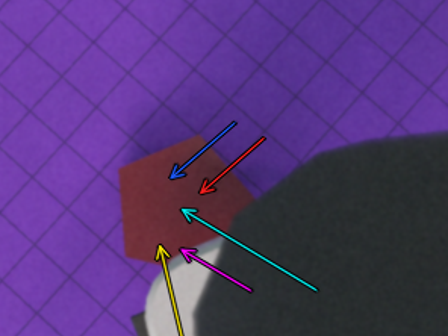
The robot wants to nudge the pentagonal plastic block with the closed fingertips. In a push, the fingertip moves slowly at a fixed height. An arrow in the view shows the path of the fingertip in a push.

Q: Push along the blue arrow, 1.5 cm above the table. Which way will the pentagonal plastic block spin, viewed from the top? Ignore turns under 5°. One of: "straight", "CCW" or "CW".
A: CCW
